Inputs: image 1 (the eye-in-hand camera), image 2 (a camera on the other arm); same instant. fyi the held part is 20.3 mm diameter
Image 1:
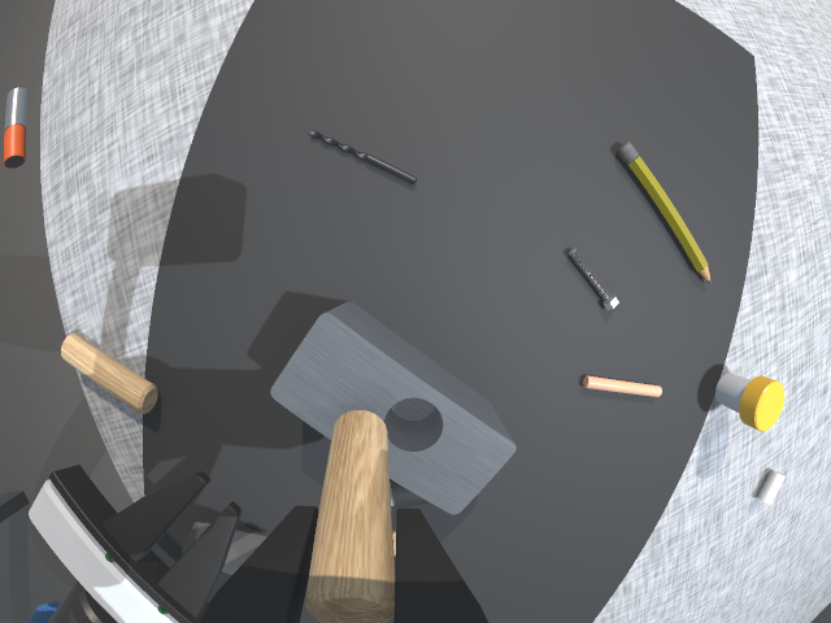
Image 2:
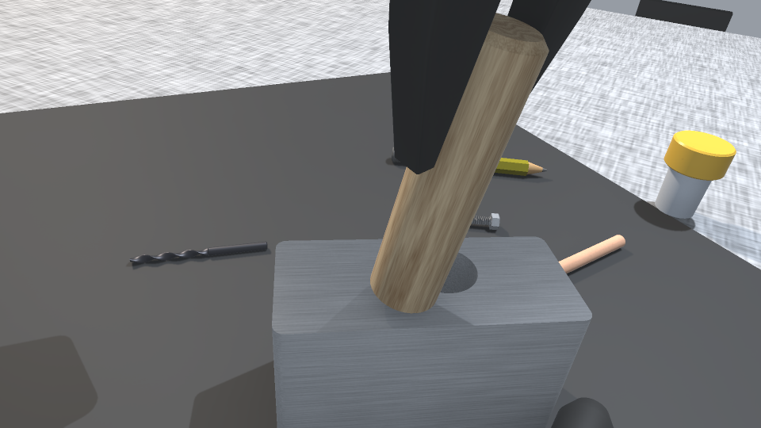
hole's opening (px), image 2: (442, 269)
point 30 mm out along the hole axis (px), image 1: (414, 462)
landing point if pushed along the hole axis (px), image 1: (361, 427)
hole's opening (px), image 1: (413, 425)
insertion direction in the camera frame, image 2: [-0.08, 0.83, 0.55]
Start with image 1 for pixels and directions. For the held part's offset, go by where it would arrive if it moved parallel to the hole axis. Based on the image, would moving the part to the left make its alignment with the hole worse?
Yes
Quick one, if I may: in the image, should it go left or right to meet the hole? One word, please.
right
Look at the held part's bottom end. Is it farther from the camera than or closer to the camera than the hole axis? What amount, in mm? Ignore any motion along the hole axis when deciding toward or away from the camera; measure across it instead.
farther, 4 mm
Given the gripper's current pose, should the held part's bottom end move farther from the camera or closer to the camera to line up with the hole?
closer
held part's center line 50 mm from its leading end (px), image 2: (458, 146)
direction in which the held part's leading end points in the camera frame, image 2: [-0.24, 0.77, 0.59]
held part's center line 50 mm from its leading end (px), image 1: (354, 526)
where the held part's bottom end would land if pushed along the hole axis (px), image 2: (401, 298)
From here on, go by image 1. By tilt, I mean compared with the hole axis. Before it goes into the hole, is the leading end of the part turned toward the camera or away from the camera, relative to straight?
toward
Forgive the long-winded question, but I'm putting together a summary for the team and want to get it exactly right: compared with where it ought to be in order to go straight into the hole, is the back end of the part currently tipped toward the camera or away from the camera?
Away
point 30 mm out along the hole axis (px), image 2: (457, 189)
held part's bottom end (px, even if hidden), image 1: (360, 430)
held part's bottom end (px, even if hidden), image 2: (402, 290)
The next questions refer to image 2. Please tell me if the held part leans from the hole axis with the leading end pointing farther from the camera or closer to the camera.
farther
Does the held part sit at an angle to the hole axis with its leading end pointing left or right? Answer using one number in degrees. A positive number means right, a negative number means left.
-10
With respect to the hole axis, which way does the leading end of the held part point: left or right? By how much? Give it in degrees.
left, 10°
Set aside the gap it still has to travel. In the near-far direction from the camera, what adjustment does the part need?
Move it farther from the camera.
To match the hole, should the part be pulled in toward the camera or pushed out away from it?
Pushed out
